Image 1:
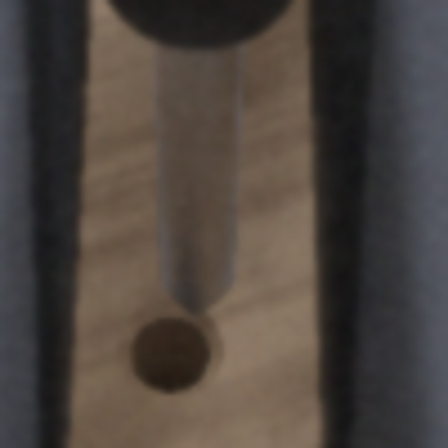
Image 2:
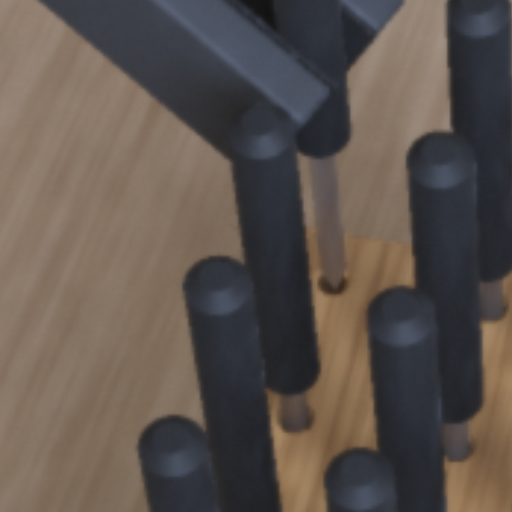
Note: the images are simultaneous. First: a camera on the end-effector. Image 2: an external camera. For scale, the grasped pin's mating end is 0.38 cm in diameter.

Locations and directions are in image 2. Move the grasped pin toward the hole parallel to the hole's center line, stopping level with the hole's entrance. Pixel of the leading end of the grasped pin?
[335, 291]
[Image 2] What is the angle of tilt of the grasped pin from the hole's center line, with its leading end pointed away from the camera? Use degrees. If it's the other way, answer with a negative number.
0.0
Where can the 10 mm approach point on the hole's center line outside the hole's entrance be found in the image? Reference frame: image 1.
[169, 277]
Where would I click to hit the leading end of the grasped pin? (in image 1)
[196, 312]
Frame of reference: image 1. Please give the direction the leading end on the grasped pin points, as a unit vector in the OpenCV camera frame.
[-0.01, 0.49, 0.87]
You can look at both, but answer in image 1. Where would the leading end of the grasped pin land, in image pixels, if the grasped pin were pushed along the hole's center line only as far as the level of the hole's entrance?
[196, 320]
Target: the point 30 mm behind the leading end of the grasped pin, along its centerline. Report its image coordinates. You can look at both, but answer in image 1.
[199, 59]
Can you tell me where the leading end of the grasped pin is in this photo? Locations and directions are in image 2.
[335, 287]
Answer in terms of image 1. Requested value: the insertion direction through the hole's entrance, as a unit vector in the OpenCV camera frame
[-0.01, 0.49, 0.87]
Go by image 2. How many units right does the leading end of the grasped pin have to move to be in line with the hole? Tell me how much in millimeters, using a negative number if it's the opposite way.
-0.3
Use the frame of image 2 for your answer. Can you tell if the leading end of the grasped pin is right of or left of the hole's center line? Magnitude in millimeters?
right, 0.3 mm
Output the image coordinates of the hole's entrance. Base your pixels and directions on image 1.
[169, 350]
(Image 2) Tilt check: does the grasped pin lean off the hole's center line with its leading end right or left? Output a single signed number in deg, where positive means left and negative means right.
0.0
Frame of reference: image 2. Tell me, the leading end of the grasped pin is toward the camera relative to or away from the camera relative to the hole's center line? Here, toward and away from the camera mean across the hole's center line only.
toward
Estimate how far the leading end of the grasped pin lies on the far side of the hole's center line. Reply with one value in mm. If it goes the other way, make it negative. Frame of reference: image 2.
-2.0
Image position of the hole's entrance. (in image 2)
[332, 279]
